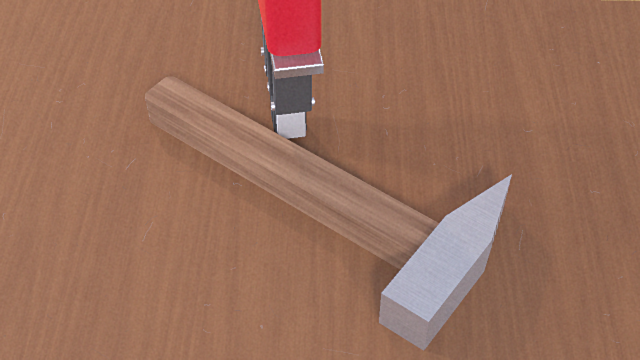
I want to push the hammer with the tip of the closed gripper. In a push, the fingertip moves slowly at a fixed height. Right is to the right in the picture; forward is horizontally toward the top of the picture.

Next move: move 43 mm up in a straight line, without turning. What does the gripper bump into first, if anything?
Nothing
